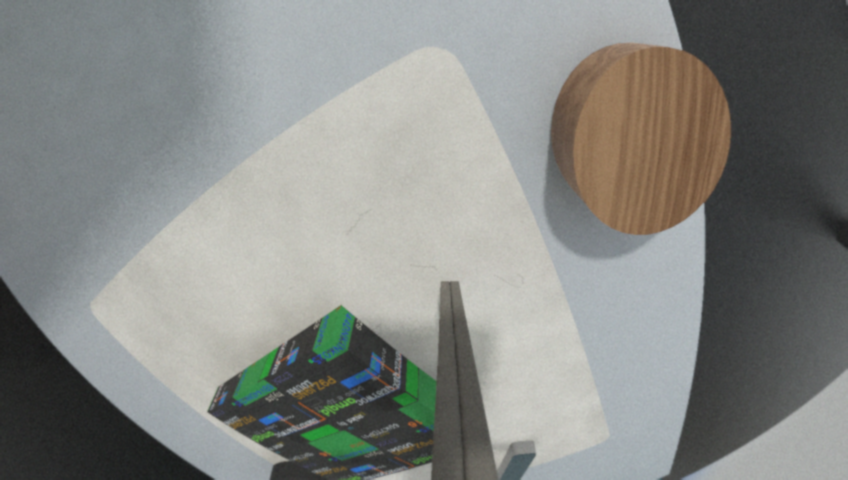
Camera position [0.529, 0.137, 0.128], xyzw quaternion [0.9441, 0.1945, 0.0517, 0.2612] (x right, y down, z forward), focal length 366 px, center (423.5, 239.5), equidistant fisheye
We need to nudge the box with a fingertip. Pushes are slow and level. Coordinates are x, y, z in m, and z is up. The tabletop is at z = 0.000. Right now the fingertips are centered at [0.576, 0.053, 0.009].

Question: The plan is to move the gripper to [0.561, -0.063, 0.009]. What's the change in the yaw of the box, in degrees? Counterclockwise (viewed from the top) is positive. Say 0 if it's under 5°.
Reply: 0

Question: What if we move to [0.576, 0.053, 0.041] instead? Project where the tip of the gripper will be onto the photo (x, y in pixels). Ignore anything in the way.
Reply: [453, 346]
